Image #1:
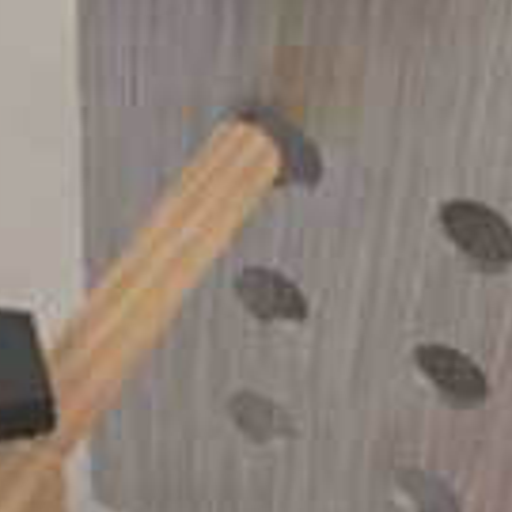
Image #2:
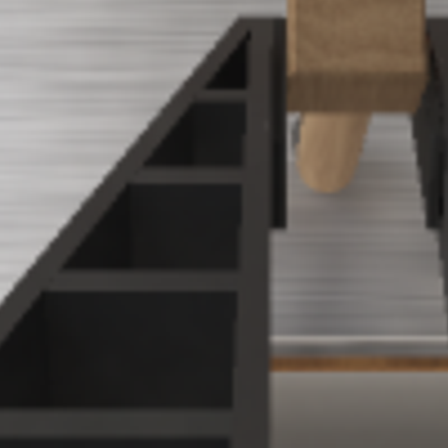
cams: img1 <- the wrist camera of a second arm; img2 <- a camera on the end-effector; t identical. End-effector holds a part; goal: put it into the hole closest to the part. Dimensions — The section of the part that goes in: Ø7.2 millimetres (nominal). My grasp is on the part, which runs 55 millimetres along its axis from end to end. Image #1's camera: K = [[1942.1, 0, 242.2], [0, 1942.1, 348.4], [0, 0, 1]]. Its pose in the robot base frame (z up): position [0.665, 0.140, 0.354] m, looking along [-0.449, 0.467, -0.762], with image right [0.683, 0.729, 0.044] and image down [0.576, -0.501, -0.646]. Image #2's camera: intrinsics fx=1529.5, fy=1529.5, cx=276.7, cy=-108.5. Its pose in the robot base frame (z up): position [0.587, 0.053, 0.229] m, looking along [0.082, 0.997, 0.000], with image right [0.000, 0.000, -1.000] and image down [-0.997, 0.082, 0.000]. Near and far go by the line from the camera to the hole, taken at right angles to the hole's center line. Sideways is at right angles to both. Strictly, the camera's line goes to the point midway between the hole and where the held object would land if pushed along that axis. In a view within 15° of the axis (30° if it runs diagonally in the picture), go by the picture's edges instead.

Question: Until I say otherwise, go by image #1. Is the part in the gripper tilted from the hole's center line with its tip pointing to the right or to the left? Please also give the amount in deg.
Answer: Left, 2°
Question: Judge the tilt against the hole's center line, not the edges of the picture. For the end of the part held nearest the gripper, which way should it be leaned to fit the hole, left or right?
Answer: left
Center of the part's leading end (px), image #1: (247, 151)
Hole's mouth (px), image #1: (282, 156)
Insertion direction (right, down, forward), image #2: [0.00, 0.38, 0.92]
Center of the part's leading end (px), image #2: (326, 162)
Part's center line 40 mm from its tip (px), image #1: (27, 440)
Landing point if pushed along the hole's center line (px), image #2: (326, 165)
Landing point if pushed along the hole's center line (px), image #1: (254, 143)
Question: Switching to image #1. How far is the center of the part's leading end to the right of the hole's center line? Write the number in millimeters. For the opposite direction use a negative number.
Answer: -3.0
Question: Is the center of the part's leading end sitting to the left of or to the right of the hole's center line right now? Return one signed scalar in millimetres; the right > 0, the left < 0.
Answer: -3.0
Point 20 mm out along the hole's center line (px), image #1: (178, 287)
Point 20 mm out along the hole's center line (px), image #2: (333, 96)
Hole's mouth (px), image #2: (327, 139)
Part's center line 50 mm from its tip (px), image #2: (353, 29)
